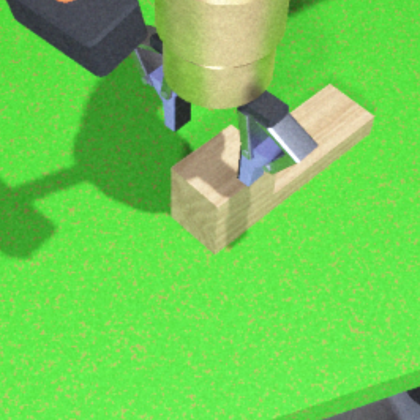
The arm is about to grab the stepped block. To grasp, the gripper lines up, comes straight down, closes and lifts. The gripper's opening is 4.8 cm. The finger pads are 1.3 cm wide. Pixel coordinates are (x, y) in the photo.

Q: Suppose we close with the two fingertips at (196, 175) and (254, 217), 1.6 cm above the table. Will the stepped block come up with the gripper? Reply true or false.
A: true
